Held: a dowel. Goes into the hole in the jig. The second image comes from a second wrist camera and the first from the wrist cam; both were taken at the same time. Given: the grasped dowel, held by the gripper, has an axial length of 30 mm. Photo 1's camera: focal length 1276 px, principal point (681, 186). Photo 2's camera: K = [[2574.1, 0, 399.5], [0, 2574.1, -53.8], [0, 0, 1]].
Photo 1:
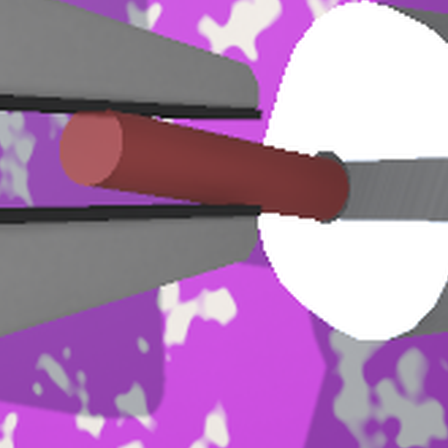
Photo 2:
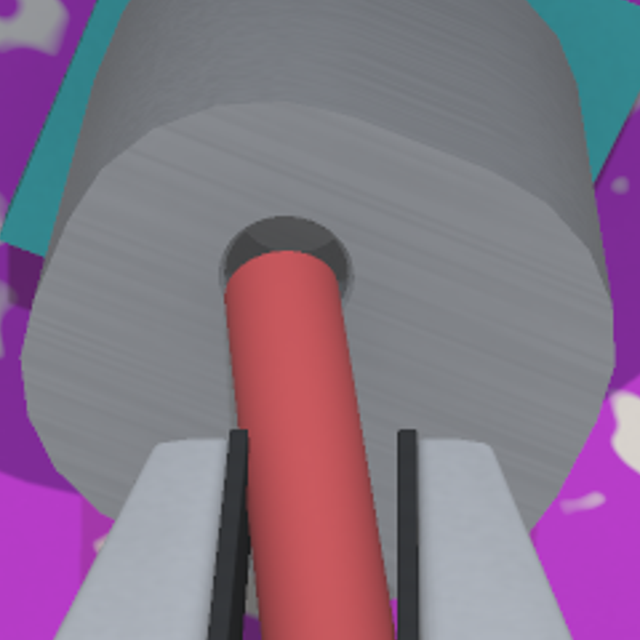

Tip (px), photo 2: (281, 295)
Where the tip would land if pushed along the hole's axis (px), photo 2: (282, 286)
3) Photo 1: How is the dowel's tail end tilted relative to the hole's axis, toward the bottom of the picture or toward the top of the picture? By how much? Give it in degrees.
Up, 7°
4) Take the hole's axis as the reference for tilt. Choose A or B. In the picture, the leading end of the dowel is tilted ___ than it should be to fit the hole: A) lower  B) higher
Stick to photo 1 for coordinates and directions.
A
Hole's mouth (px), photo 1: (325, 187)
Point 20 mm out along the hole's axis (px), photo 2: (269, 473)
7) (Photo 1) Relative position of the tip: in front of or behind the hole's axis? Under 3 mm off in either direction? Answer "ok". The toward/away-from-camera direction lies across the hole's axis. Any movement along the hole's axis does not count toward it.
ok
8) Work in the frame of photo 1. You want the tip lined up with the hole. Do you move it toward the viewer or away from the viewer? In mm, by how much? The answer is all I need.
Away, 1 mm
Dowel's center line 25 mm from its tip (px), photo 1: (135, 154)
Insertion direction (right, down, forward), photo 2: [0.00, -0.36, 0.93]
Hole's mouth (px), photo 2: (286, 276)
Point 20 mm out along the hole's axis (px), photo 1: (145, 188)
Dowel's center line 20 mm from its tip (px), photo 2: (318, 567)
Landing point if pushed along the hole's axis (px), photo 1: (329, 189)
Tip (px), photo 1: (321, 189)
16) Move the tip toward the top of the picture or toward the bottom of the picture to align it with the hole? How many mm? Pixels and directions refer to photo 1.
0 mm
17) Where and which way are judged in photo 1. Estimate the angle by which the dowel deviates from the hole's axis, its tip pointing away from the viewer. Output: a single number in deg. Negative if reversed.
14
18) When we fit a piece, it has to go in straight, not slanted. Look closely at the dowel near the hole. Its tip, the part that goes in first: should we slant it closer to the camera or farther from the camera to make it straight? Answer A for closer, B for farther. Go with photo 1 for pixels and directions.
A
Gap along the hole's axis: 1 mm
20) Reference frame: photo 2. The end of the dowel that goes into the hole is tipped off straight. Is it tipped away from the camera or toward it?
toward
